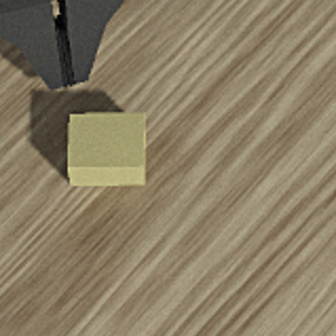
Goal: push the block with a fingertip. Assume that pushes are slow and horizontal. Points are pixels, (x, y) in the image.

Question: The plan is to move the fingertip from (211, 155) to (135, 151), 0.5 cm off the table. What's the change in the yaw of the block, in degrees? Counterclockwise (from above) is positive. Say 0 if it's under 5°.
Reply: 0
